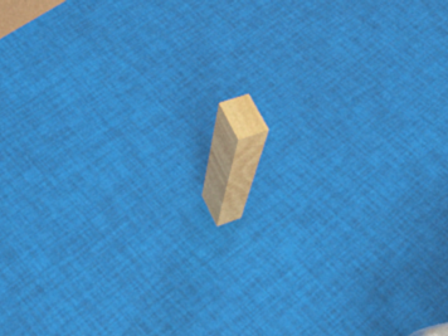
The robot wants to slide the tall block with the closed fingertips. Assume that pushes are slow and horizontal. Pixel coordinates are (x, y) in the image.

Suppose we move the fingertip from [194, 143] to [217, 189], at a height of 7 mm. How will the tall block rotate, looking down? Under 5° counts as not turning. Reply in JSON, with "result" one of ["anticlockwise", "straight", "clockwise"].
{"result": "straight"}
